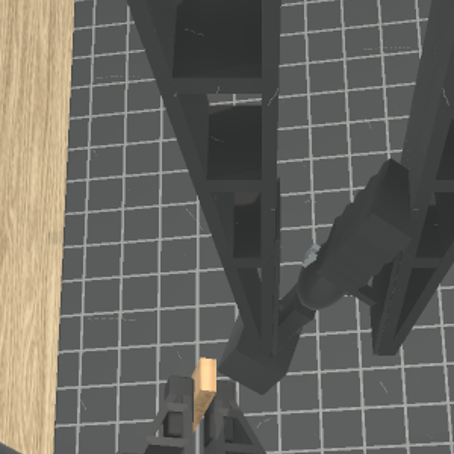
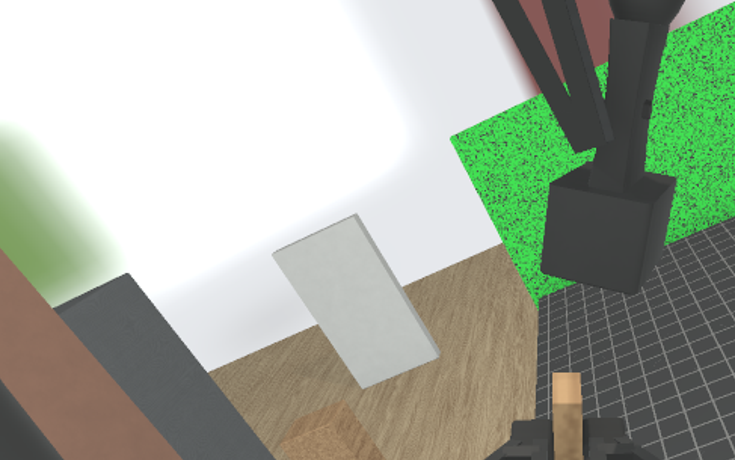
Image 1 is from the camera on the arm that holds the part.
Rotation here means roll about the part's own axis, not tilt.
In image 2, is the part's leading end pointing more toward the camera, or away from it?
away
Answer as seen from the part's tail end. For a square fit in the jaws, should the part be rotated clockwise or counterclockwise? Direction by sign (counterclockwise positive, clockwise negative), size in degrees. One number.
19
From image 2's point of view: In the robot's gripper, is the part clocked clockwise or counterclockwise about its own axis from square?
clockwise
